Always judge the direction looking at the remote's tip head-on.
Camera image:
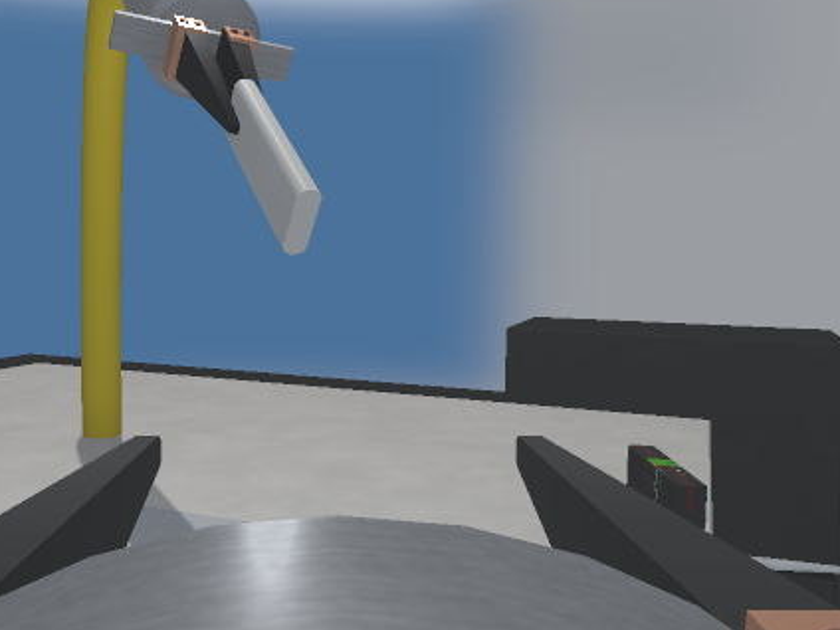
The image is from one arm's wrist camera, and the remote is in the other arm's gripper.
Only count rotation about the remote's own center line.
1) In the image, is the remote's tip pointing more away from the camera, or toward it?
toward
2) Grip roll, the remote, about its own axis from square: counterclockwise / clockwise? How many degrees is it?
4° counterclockwise
